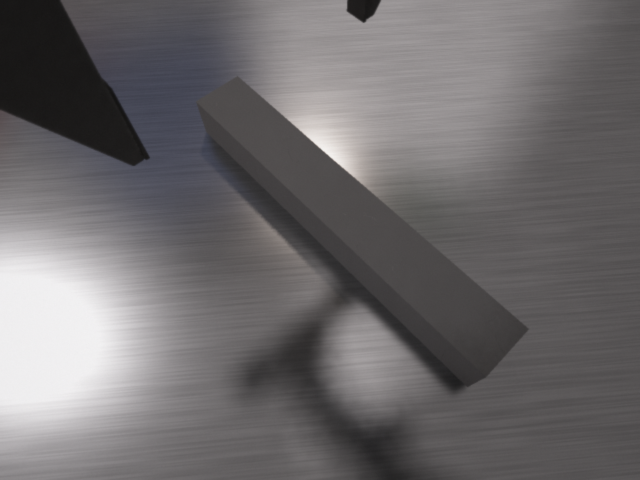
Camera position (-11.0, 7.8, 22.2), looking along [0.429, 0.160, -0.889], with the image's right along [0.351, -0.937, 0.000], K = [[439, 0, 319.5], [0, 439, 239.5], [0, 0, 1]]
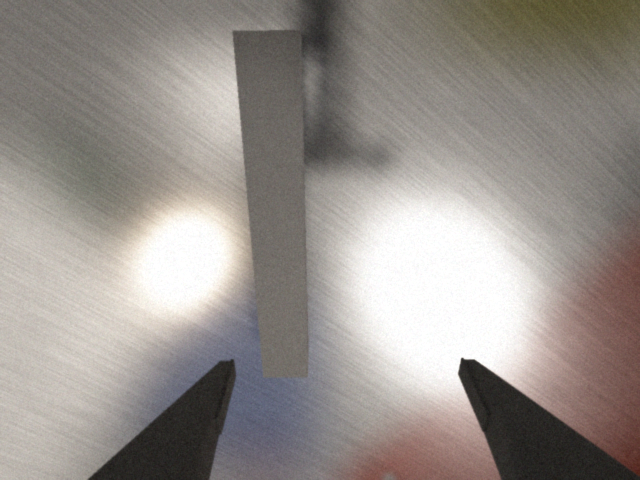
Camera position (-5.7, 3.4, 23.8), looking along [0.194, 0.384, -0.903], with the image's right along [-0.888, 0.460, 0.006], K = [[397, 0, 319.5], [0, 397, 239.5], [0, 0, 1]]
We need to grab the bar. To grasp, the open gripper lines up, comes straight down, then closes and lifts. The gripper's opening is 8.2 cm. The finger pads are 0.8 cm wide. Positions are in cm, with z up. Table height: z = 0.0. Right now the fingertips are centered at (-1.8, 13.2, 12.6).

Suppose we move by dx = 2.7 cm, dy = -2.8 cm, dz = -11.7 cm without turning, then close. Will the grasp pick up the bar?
Yes.
